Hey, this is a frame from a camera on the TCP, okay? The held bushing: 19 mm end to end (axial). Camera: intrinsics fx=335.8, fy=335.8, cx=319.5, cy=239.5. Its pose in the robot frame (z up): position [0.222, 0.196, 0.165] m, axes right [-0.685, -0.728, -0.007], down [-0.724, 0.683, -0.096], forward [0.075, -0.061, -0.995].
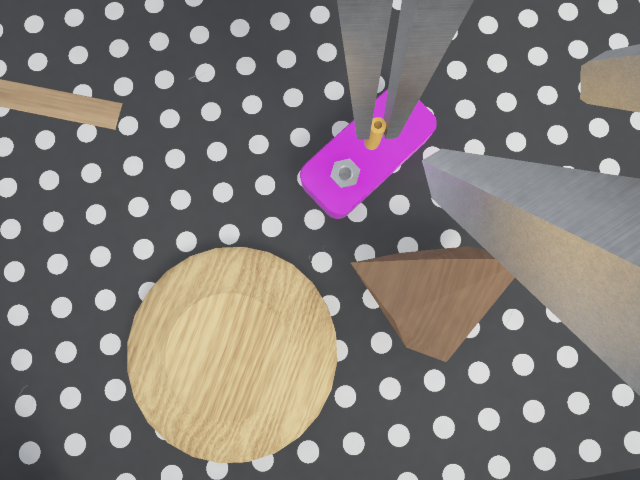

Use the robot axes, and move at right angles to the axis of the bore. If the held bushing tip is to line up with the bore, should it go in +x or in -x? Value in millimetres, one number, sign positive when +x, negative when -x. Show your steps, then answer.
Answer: Move right ≈ -8.2 mm, along [-0.87, -0.49, 0.00]
Move away from the camera ≈ -8.4 mm, along [0.49, -0.87, 0.00]
x: -8.2 × -0.87 + -8.4 × 0.49 = 3.0 mm
Answer: 3.0

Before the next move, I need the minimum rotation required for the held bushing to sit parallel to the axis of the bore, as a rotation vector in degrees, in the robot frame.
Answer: [0, 0, 0]

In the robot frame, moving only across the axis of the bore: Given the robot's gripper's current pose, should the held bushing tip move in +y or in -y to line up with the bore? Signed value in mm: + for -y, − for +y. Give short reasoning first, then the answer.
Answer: Move right ≈ -8.2 mm, along [-0.87, -0.49, 0.00]
Move away from the camera ≈ -8.4 mm, along [0.49, -0.87, 0.00]
y: -8.2 × -0.49 + -8.4 × -0.87 = 11.3 mm
Answer: -11.3

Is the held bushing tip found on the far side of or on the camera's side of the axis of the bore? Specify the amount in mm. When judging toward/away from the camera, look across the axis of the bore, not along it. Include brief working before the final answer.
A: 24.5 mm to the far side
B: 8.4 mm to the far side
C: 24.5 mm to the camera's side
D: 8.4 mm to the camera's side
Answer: Leading end at (371, 142), bore at (345, 173)
Gap along the axis ≈ 29.7 mm
Pushed straight in, it lands at (363, 163)
Its miss has a component of 14.7 px away from the camera
Scale that way ≈ 1.76 px/mm
Offset = 14.7 / 1.76 = 8.4 mm
Answer: B

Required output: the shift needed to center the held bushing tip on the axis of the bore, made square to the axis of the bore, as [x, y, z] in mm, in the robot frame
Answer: [3.0, 11.3, 0.0]
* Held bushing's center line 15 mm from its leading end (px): (376, 129)
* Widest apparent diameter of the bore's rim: 13 px
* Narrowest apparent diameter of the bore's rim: 13 px
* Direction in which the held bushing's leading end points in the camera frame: [0.01, 0.10, 1.00]
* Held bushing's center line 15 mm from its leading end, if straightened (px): (376, 129)
